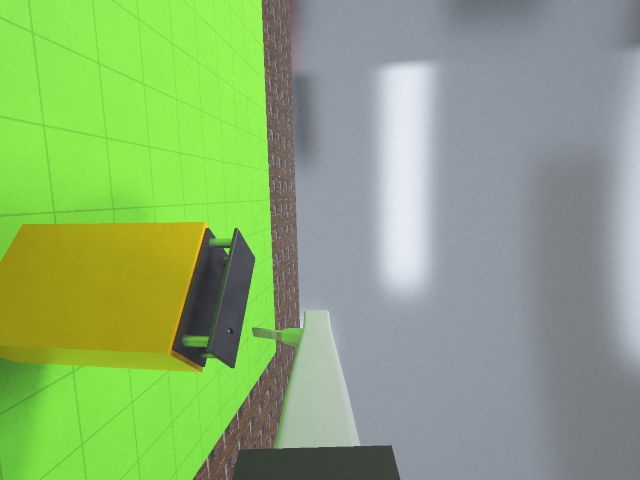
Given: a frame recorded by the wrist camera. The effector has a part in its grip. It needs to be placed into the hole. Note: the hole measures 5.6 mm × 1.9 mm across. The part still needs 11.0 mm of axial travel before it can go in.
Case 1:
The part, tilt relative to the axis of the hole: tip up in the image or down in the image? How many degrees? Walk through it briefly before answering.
Tip at [252, 331]
20 mm back along its center line: [293, 337]
If it were straight, that would be at [295, 333]
The difference has a component of 3.8 px down in the image
At about 2.3 px/mm, that's 3.8 / 2.3 = 1.7 mm
Its rear end leans asin(1.7 / 20) = 5° that way, so its tip points up in the image
Final answer: 5° up
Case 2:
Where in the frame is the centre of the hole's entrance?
[231, 331]
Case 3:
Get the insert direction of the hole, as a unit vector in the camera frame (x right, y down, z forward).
[-0.99, 0.00, 0.16]
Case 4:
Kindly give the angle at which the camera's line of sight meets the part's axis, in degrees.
65
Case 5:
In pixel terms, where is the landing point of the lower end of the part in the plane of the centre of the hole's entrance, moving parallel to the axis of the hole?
[230, 331]
